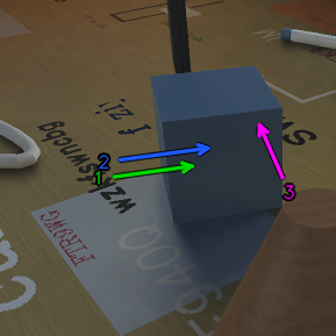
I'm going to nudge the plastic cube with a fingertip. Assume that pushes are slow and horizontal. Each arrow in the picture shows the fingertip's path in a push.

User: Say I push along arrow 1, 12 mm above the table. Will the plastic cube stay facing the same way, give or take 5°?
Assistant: Yes

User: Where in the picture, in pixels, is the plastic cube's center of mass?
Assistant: (215, 141)

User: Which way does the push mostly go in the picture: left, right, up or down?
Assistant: right

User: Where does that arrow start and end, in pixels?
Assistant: From (114, 176) to (191, 166)
